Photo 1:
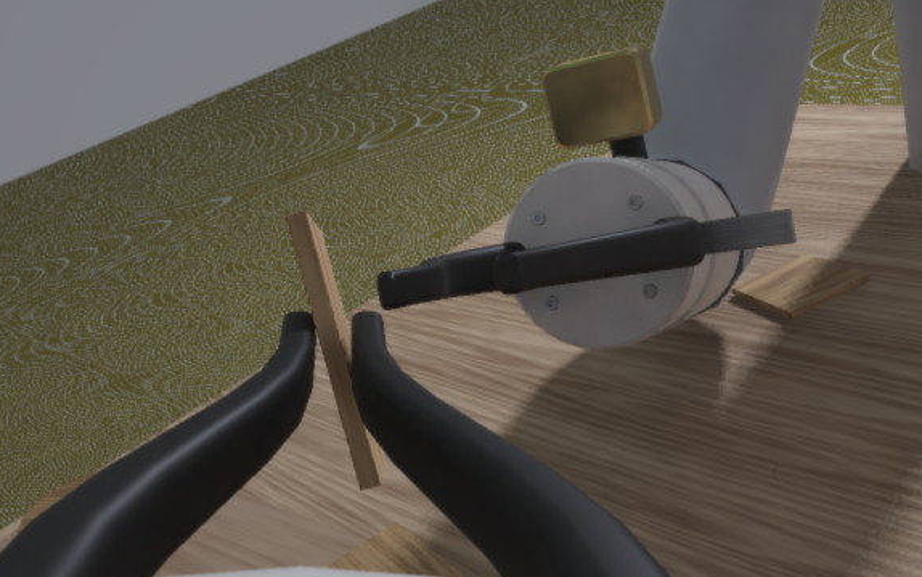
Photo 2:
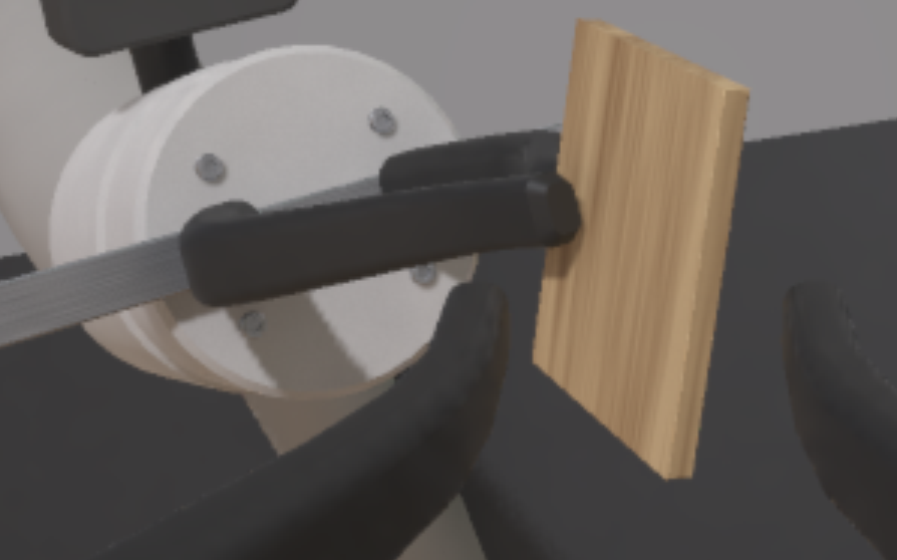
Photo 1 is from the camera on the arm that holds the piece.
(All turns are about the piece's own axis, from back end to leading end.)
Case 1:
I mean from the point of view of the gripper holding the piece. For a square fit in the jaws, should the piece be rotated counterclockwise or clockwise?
Clockwise
